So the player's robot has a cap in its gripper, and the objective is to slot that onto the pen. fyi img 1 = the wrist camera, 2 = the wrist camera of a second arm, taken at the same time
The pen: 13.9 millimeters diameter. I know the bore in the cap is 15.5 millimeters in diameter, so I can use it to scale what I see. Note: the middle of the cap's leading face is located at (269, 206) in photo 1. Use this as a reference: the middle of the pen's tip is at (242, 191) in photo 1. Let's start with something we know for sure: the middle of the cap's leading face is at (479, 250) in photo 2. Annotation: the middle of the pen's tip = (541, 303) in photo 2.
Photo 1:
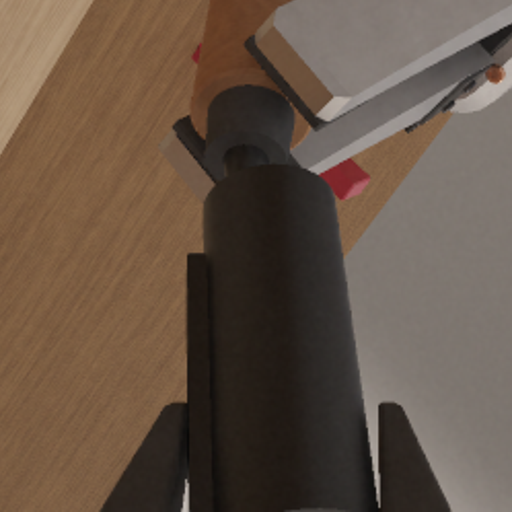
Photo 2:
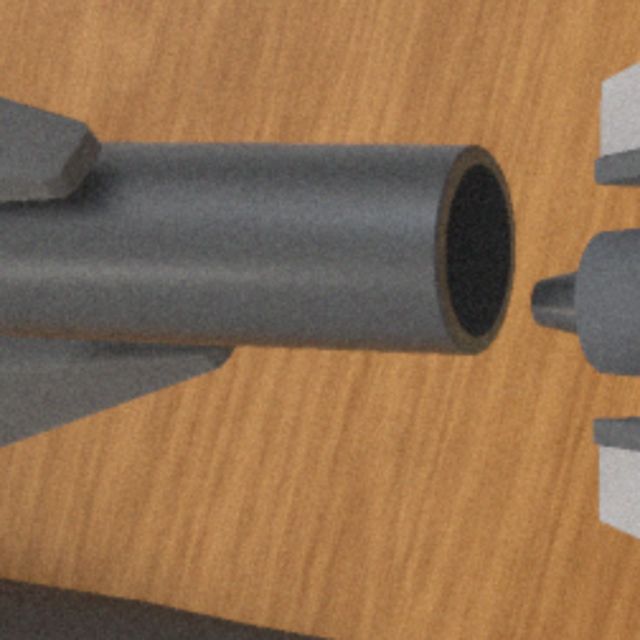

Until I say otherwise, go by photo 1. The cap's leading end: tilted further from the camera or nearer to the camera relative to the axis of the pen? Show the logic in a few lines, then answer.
If it were straight, the cap would be seen about 48° from end-on
It's seen about 51° from end-on
Its rear end leans 51 - 48 = 3° further from the camera, so its leading end points nearer to the camera
Answer: nearer

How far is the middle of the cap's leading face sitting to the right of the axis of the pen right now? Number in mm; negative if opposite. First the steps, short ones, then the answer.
Leading end at (269, 206), pen at (242, 191)
Gap along the axis ≈ 5.1 mm
Pushed straight on, it lands at (271, 180)
Its miss has a component of 28.0 px to the right
Scale that way ≈ 6.85 px/mm
Offset = 28.0 / 6.85 = 4.1 mm
Answer: +4.1

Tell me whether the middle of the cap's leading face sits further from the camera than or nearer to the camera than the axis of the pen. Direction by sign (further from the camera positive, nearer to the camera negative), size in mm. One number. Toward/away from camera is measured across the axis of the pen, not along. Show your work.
Photo 1: leading end at (269, 206), pen at (242, 191)
Photo 2: leading end at (479, 250), pen at (541, 303)
Let g be the gap along the axis, d the offset away from photo 1's camera, and s the offset to the right in photo 1
s ≈ 4.1 mm
In photo 1 it looks 1.6 mm out along the axis: 0.74 g + 0.67 d - 0.01 s = 1.6
In photo 2 it looks -4.7 mm across the axis (down is positive): 0.87 d - 0.5 s = -4.7
Solving: g = 5.0 mm, d = -3.0 mm
Answer: -3.0

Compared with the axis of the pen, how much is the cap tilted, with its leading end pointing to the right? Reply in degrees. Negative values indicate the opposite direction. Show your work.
Leading end at (269, 206)
30 mm back along its center line: (285, 401)
If it were straight, that would be at (251, 395)
The difference has a component of 34.3 px to the right
At about 8.3 px/mm, that's 34.3 / 8.3 = 4.1 mm
Its rear end leans asin(4.1 / 30) = 8° that way, so its leading end points to the left
Answer: -8
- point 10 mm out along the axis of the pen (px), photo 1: (235, 245)
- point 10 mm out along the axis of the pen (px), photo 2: (443, 303)
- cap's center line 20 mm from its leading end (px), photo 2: (275, 245)
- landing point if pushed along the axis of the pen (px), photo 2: (530, 249)

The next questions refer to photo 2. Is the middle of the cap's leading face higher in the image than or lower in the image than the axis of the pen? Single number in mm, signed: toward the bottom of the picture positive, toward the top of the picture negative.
-4.7
